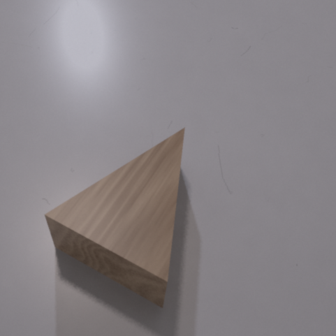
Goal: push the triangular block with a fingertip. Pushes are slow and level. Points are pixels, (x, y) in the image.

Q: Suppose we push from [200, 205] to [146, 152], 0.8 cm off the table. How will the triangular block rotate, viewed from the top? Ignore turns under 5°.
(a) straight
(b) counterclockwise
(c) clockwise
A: b
